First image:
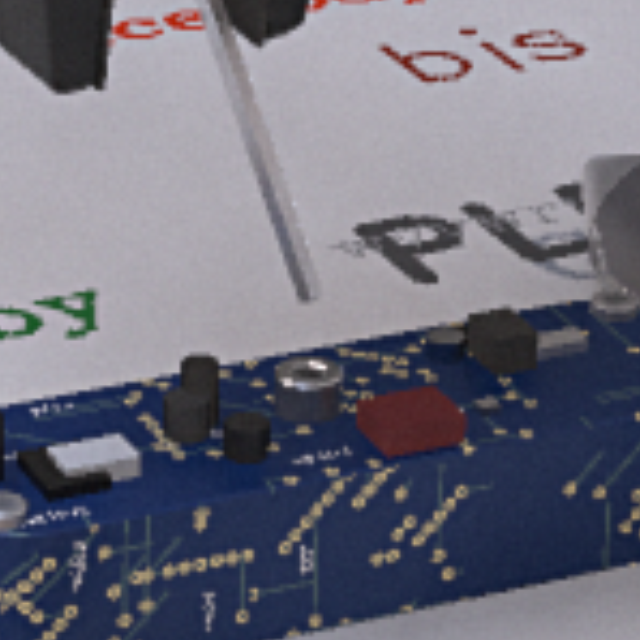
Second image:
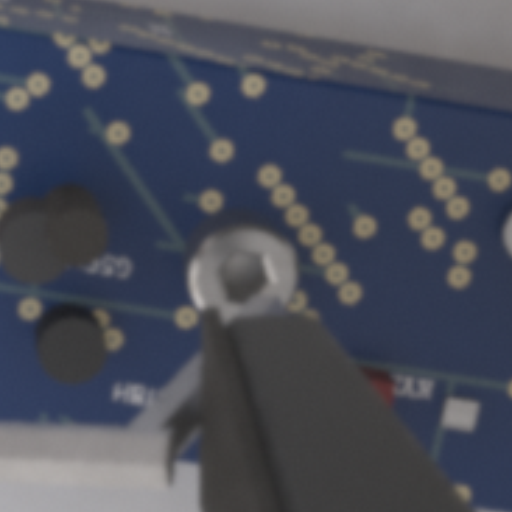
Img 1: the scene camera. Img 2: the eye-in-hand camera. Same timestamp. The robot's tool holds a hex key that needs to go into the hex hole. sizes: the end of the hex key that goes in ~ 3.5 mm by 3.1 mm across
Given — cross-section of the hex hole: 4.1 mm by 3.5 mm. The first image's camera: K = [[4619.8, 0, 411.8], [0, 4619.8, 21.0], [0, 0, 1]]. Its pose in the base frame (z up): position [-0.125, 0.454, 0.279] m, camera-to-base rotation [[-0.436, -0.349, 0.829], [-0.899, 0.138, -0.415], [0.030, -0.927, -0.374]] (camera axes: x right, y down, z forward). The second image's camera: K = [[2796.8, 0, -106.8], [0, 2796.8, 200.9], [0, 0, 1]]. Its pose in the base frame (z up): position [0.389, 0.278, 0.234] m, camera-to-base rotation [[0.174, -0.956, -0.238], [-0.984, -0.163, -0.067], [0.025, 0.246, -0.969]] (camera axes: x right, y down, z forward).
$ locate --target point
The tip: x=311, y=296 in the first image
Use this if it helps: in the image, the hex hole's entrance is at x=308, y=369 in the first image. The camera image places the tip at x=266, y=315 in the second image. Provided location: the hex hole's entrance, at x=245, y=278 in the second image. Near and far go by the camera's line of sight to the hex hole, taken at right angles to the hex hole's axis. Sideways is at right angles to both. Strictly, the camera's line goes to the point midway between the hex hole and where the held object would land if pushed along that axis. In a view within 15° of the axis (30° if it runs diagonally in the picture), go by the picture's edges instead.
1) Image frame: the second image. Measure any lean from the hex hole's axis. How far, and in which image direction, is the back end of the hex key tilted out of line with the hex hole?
11.6° to the left
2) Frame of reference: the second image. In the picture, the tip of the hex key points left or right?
right
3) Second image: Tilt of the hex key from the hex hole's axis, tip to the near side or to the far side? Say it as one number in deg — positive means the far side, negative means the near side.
14.4
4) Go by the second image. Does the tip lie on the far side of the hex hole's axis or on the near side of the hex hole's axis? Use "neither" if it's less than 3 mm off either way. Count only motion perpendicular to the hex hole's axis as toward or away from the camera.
neither
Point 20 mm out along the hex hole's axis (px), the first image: x=312, y=221
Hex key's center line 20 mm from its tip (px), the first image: x=263, y=158
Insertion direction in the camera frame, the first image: [-0.03, 0.93, 0.37]
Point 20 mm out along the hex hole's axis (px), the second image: x=287, y=355
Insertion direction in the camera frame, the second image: [-0.02, -0.25, 0.97]
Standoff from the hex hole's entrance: 10 mm
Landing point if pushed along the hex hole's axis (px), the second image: x=246, y=278
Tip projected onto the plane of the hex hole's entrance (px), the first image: x=309, y=369
